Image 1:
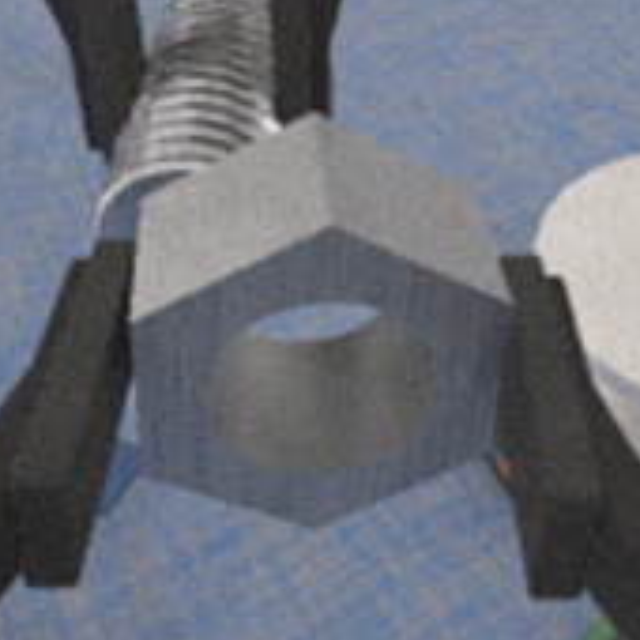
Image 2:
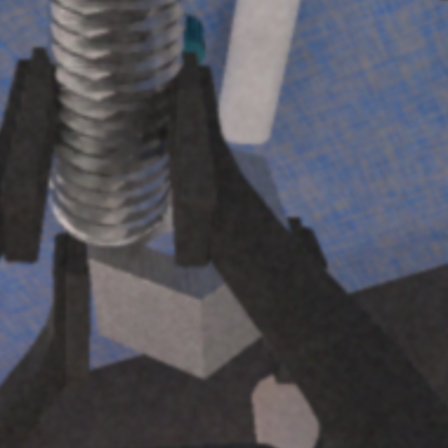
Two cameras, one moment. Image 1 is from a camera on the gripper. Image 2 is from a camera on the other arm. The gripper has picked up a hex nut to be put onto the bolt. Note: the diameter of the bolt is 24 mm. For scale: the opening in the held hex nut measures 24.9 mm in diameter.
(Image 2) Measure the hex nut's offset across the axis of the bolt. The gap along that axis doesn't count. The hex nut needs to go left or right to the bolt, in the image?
Left

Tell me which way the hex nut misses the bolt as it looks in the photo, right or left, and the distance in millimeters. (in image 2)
Right, 14.7 millimeters

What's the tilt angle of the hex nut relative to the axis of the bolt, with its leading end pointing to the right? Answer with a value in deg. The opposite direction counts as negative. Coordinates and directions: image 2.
-7

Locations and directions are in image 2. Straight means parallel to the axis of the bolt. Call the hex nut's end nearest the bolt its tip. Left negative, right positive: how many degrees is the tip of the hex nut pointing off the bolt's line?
-7°

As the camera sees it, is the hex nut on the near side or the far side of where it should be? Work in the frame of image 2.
the far side
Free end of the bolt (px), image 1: (186, 242)
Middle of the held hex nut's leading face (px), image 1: (308, 265)
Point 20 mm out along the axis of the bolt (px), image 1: (160, 363)
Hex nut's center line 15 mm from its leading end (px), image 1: (318, 355)
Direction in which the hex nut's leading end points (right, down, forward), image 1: [-0.13, -0.50, 0.86]
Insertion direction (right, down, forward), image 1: [-0.02, -0.51, 0.86]
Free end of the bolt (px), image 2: (109, 199)
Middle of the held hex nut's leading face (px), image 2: (184, 203)
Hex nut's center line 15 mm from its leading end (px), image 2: (187, 257)
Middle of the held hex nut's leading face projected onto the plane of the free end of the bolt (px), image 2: (184, 194)
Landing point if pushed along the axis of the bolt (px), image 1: (309, 252)

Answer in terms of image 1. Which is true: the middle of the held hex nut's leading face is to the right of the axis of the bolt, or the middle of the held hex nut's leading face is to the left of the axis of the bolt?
Right
